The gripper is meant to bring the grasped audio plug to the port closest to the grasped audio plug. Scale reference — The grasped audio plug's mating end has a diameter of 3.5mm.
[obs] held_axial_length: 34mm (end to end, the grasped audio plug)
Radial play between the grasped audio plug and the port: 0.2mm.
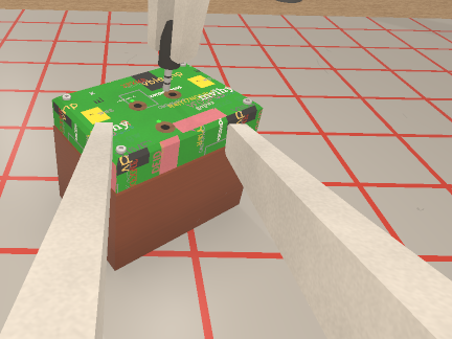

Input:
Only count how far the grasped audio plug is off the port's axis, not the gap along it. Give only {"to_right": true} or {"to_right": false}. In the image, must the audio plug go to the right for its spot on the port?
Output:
{"to_right": true}

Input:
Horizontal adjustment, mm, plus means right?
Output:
3.4 mm

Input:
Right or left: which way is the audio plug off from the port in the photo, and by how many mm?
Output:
Left, 3.4 mm
